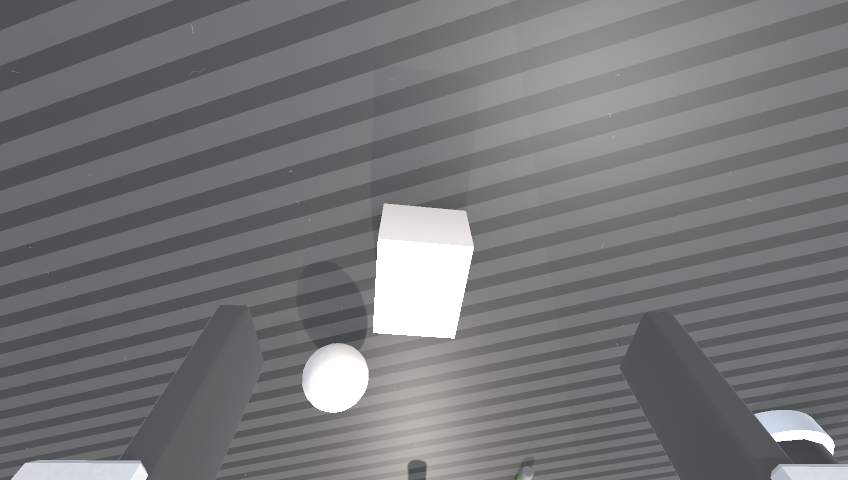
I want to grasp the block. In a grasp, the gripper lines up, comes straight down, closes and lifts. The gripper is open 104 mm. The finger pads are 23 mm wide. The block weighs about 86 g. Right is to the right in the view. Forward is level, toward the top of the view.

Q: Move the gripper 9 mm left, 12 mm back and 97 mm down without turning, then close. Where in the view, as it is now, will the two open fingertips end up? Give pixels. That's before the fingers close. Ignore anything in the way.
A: (313, 209) and (517, 214)

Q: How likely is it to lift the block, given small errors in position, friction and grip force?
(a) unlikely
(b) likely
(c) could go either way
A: b
